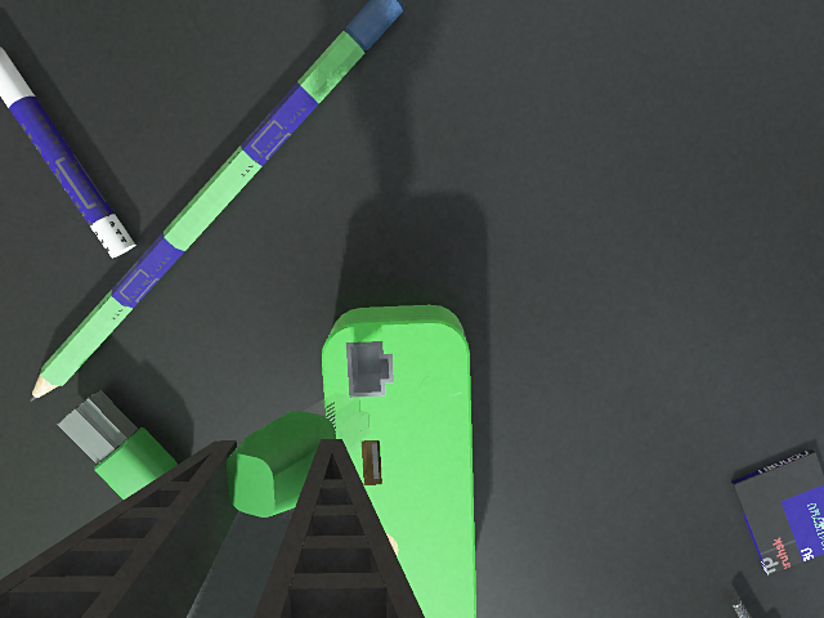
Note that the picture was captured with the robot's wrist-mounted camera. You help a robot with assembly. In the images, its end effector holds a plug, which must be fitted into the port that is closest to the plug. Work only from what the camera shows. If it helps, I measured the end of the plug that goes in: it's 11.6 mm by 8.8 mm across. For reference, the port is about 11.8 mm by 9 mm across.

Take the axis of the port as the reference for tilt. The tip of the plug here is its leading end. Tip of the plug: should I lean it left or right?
Left.
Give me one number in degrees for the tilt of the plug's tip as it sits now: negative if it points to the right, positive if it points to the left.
-24.4°
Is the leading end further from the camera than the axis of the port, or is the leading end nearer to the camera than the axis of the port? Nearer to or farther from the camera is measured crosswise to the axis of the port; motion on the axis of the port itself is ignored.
Further
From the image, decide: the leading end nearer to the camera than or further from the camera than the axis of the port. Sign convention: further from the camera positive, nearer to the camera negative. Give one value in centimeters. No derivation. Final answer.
0.8
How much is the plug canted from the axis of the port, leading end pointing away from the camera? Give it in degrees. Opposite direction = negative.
-7.0
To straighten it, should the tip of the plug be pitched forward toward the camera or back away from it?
The tip should be pitched back away from the camera.
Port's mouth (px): (365, 369)
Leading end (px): (348, 418)
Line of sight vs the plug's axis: 37.8°
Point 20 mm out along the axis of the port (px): (359, 397)
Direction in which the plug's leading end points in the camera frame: [0.43, -0.19, 0.88]
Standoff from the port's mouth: 1.3 cm
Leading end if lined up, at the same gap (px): (361, 386)
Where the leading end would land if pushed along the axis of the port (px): (353, 398)
